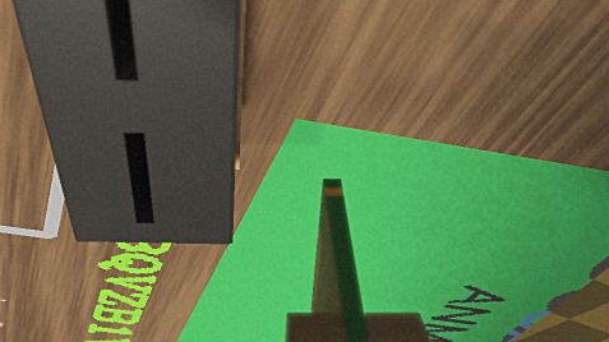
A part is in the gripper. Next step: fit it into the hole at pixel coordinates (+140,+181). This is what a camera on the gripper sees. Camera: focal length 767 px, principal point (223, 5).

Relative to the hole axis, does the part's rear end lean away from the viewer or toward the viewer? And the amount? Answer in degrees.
toward, 13°

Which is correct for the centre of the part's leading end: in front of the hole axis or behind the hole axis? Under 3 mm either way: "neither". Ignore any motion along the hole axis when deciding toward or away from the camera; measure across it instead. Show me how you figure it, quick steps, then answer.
Leading end at (324, 247), hole at (140, 181)
Gap along the axis ≈ 15.7 mm
Pushed straight in, it lands at (316, 142)
Its miss has a component of 42.5 px toward the viewer
Scale that way ≈ 3.88 px/mm
Offset = 42.5 / 3.88 = 11.0 mm
Answer: in front

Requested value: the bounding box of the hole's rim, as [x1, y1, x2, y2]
[123, 132, 154, 223]

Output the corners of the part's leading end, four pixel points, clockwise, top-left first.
(322, 177), (340, 177), (326, 308), (310, 307)

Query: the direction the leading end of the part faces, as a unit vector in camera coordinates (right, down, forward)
[0.01, -0.53, 0.85]
